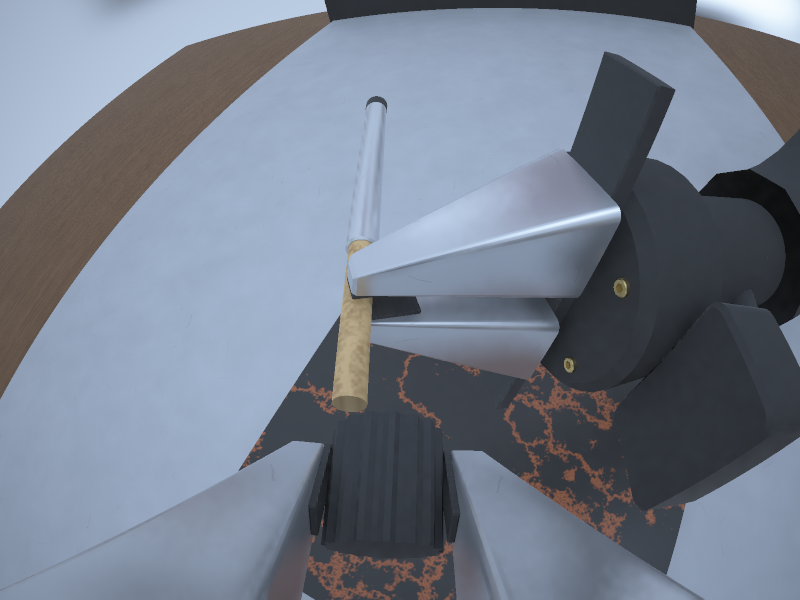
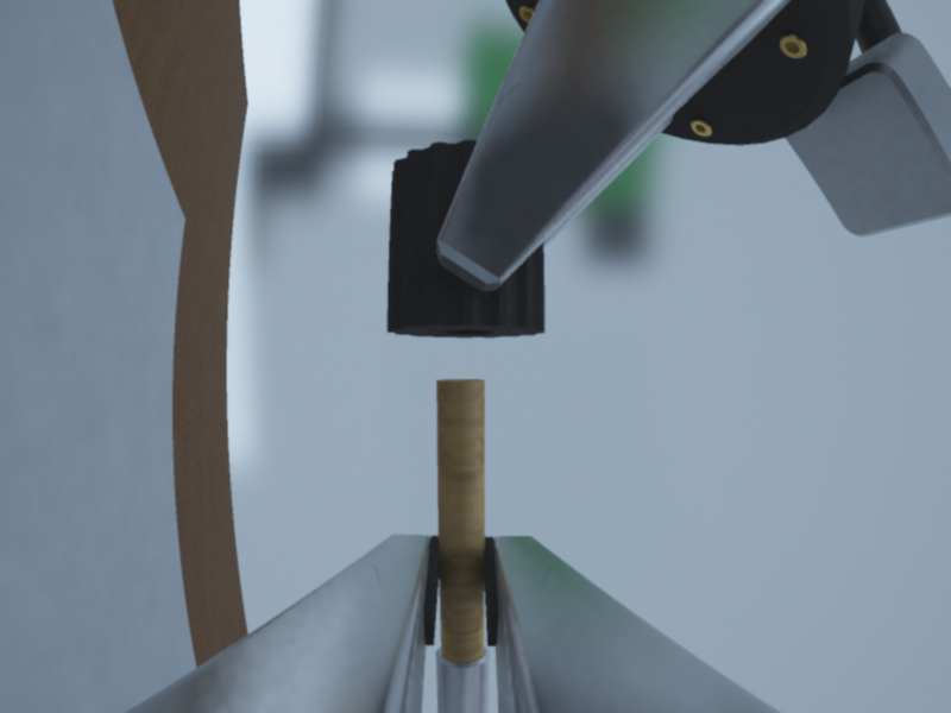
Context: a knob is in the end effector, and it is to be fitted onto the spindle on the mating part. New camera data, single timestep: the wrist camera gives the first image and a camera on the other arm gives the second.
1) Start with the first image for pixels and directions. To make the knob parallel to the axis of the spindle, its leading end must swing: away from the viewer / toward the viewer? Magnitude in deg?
0 degrees

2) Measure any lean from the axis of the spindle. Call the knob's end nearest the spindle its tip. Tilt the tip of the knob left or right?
Left

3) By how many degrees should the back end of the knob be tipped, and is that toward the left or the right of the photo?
2°, toward the right.
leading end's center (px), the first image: [388, 435]
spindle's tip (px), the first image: [349, 404]
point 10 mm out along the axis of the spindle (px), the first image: [346, 447]
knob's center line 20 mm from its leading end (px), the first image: [383, 530]
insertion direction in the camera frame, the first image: [0.00, -0.75, 0.66]
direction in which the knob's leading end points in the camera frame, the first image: [0.04, -0.75, 0.66]
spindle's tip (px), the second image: [460, 380]
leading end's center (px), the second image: [466, 332]
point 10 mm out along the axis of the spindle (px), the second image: [460, 316]
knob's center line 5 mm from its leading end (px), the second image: [466, 297]
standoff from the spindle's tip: 7 mm
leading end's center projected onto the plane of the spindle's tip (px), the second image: [466, 382]
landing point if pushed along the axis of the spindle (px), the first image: [388, 404]

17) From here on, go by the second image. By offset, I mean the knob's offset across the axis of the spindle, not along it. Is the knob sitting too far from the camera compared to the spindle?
No

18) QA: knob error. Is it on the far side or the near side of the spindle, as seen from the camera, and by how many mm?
Near side, 8 mm
